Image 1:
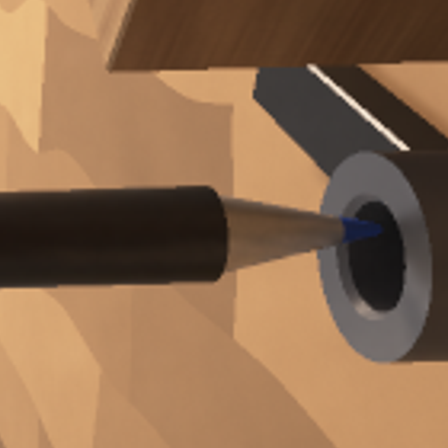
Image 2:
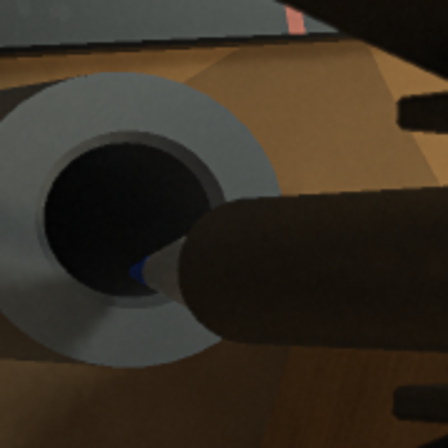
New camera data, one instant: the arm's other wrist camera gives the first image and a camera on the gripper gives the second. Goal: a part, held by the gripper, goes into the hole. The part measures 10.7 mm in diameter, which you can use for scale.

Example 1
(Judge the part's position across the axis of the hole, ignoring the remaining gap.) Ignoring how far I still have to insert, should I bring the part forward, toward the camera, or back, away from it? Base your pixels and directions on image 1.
I should bring it back.
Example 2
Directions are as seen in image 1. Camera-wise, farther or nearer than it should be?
Nearer
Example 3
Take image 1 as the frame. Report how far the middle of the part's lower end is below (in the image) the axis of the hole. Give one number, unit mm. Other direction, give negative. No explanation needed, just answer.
-3.0
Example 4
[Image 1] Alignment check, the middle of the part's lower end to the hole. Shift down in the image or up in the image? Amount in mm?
3.0 mm down
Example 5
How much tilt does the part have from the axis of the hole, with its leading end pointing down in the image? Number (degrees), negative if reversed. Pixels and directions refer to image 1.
0
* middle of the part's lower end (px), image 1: (379, 229)
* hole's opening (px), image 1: (369, 256)
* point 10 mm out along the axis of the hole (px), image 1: (279, 259)
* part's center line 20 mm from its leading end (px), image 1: (196, 234)
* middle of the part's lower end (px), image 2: (136, 271)
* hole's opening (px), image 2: (136, 219)
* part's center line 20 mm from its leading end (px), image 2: (264, 270)
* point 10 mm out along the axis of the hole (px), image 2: (197, 216)
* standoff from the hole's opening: 0.1 mm
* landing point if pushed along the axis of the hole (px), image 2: (136, 271)
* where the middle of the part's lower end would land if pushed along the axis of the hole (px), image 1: (380, 228)
